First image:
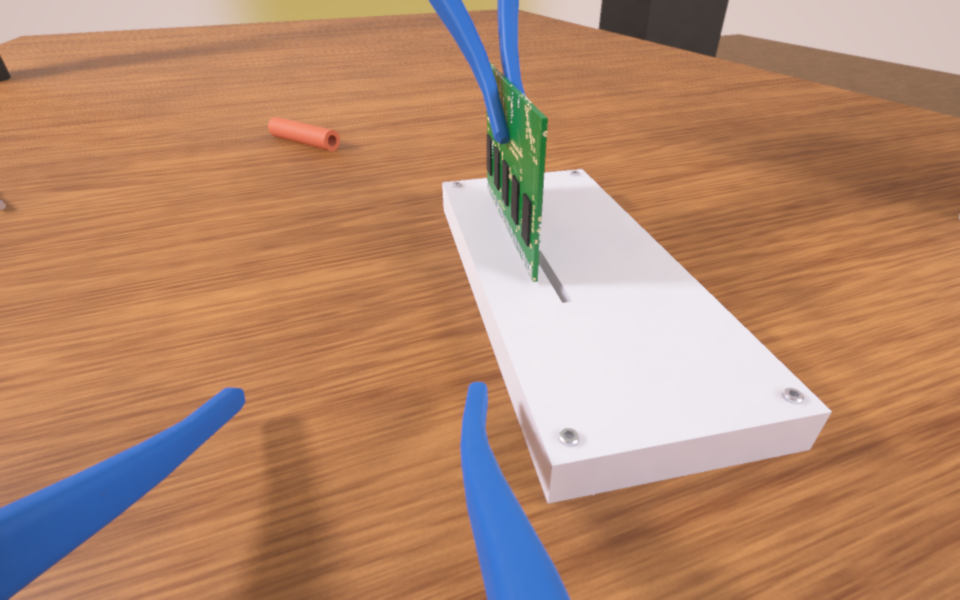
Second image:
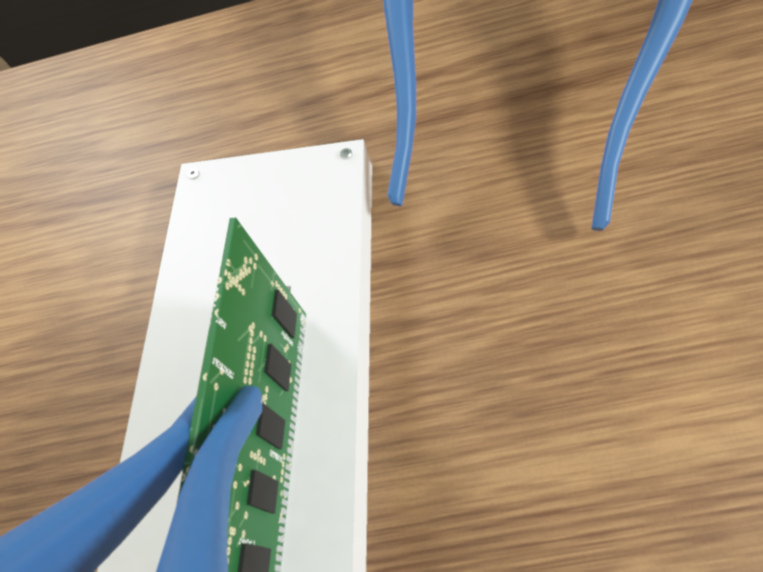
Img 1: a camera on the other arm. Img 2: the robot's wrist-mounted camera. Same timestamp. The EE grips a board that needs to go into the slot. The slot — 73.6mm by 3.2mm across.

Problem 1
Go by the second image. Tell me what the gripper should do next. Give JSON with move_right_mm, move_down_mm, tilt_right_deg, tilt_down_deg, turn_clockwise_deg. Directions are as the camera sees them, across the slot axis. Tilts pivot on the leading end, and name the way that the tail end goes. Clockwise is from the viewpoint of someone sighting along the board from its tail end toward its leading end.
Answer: {"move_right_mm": -5.5, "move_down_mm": -9.5, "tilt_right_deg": 0, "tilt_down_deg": 0, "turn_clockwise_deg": -2}
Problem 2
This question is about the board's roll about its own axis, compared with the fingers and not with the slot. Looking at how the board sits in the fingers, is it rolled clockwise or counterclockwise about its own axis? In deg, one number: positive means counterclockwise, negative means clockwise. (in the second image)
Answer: -2
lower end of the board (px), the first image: (508, 227)
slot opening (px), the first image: (530, 241)
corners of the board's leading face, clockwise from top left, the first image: (487, 190), (491, 189), (536, 279), (531, 280)
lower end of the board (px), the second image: (290, 444)
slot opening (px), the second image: (274, 410)
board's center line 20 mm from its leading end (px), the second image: (260, 423)
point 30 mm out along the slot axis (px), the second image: (226, 371)
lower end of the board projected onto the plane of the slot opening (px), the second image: (292, 445)
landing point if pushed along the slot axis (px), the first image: (508, 230)
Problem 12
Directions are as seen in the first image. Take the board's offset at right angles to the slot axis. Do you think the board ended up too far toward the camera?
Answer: No
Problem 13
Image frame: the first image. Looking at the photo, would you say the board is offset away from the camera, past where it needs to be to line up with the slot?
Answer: Yes
